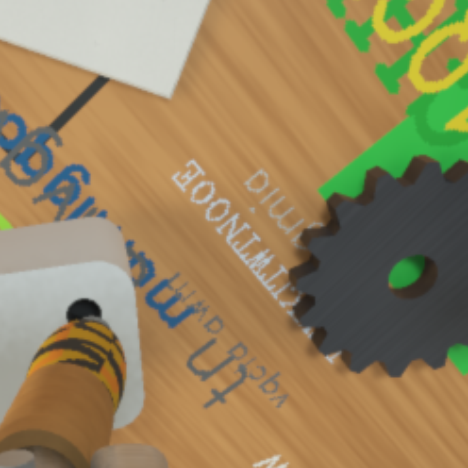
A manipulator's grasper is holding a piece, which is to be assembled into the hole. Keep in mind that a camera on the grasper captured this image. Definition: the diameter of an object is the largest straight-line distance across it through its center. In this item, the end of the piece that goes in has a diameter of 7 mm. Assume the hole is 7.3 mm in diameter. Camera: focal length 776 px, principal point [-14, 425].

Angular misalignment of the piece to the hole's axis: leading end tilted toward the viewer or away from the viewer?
Away
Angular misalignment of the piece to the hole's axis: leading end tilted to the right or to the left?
Right
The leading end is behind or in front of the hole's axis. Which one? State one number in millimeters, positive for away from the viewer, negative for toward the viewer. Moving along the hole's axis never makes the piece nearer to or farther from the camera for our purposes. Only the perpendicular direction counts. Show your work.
Leading end at [92, 336], hole at [84, 314]
Gap along the axis ≈ 26.8 mm
Pushed straight in, it lands at [88, 281]
Its miss has a component of 32.6 px toward the viewer
Scale that way ≈ 4.72 px/mm
Offset = 32.6 / 4.72 = 6.9 mm
=> -6.9
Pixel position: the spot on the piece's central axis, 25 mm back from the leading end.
[74, 385]
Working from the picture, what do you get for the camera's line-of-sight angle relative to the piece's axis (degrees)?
17°
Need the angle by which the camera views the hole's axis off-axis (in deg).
22°
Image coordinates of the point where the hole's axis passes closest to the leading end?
[86, 373]
